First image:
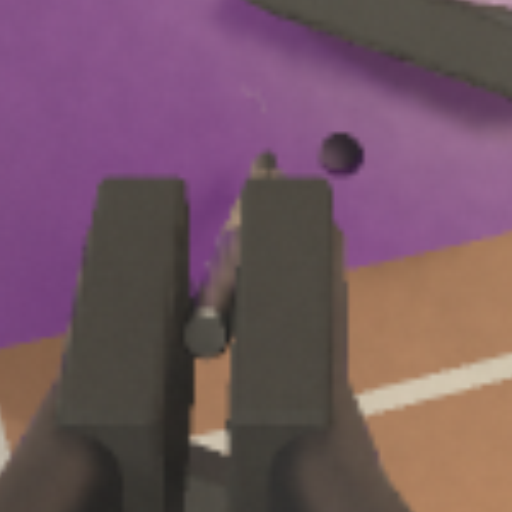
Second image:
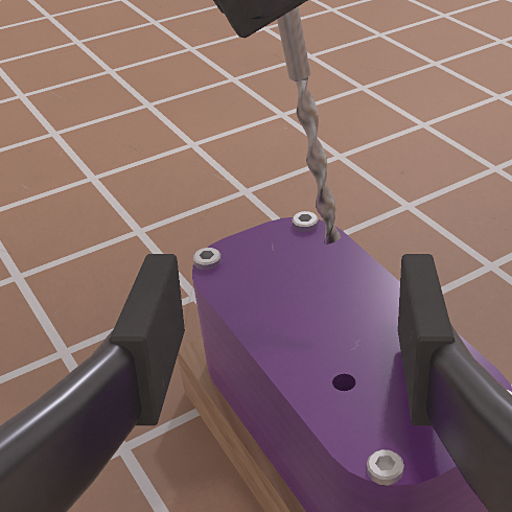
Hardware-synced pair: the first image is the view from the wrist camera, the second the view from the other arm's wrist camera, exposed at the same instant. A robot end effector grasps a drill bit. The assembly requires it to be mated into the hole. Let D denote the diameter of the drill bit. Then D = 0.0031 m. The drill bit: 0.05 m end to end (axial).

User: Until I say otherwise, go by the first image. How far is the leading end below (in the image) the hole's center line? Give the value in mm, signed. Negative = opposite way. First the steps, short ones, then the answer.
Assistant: Leading end at [270, 168], hole at [341, 155]
Gap along the axis ≈ 26.1 mm
Pushed straight in, it lands at [271, 149]
Its miss has a component of 5.9 px up in the image
Scale that way ≈ 10.97 px/mm
Offset = 5.9 / 10.97 = 0.5 mm
Final answer: -0.5
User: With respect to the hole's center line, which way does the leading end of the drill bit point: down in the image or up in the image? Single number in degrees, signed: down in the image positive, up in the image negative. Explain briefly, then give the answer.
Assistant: Leading end at [270, 168]
30 mm back along its center line: [235, 256]
If it were straight, that would be at [269, 199]
The difference has a component of 57.8 px down in the image
At about 15.05 px/mm, that's 57.8 / 15.05 = 3.8 mm
Its rear end leans asin(3.8 / 30) = 7° that way, so its leading end points up in the image
Final answer: -7
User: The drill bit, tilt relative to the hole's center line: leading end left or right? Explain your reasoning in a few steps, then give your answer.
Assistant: Leading end at [270, 168]
30 mm back along its center line: [235, 256]
If it were straight, that would be at [269, 199]
The difference has a component of 33.8 px left
At about 15.11 px/mm, that's 33.8 / 15.11 = 2.2 mm
Its rear end leans asin(2.2 / 30) = 4° that way, so its leading end points right
Final answer: right
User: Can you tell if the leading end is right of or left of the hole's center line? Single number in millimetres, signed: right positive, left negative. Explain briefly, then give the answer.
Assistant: Leading end at [270, 168], hole at [341, 155]
Gap along the axis ≈ 26.1 mm
Pushed straight in, it lands at [271, 149]
Its miss has a component of 70.0 px left
Scale that way ≈ 10.96 px/mm
Offset = 70.0 / 10.96 = 6.4 mm
Final answer: -6.4
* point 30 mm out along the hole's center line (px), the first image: [352, 179]
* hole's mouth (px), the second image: [344, 382]
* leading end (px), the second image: [332, 240]
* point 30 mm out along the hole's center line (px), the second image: [343, 244]
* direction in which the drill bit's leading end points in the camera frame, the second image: [0.16, 0.76, 0.63]
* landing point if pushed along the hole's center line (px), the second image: [334, 357]
